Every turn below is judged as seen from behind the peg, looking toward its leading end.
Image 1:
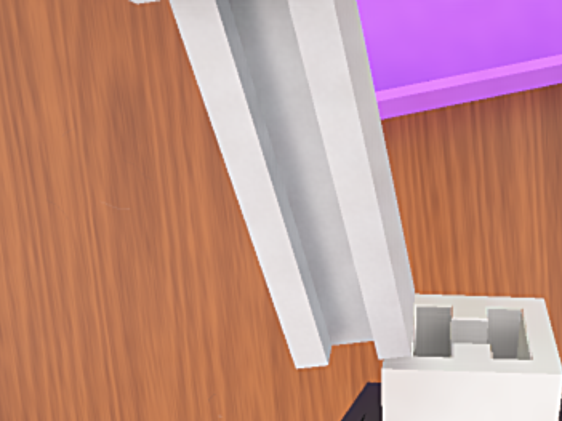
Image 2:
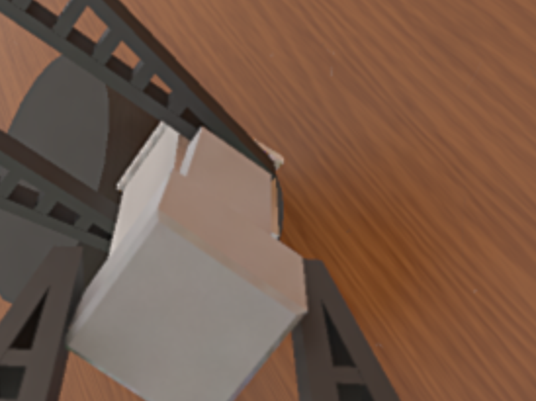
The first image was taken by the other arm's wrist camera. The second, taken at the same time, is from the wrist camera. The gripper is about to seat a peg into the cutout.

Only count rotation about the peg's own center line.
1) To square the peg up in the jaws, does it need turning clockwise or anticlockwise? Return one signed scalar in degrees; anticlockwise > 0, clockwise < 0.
32
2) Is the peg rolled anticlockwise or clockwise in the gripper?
clockwise
